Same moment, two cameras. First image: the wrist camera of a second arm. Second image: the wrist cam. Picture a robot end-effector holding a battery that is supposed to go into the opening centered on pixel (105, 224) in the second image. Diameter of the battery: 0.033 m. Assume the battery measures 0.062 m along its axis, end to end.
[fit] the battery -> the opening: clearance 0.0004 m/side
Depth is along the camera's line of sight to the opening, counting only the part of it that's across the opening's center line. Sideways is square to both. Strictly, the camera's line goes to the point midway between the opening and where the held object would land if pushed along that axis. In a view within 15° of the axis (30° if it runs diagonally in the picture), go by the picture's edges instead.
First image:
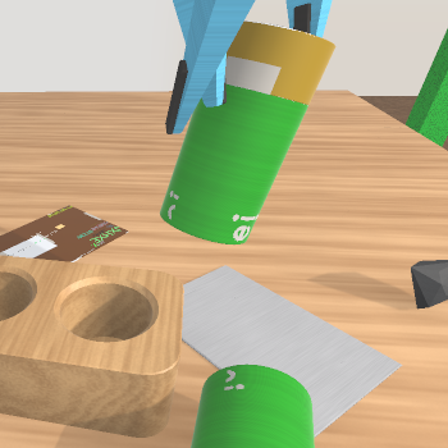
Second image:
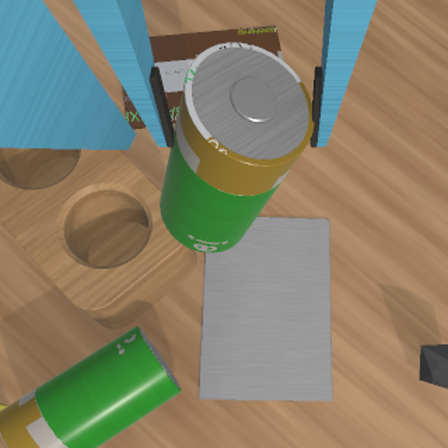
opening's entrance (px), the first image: (105, 305)
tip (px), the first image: (202, 226)
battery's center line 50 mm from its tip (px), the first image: (261, 75)
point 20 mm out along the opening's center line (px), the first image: (106, 258)
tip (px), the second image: (205, 210)
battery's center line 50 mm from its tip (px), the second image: (241, 129)
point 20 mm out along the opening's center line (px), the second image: (87, 199)
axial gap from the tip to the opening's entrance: 20 mm
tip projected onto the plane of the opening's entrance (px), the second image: (210, 233)
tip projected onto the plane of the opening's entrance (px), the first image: (194, 270)

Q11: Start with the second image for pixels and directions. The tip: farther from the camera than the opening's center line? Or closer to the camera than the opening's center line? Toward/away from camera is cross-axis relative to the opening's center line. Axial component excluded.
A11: closer

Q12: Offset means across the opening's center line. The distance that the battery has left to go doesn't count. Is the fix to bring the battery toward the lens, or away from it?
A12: Away from the lens, 20 mm.

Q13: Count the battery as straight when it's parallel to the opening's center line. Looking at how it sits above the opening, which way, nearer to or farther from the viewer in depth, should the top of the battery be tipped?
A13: Away from the viewer

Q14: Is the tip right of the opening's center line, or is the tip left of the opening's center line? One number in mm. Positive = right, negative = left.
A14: +37

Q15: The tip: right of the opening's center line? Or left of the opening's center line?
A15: right

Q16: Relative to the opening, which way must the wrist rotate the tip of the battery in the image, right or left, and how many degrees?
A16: Right, 14 degrees

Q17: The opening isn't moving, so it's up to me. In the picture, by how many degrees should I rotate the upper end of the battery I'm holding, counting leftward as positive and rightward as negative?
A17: 14°
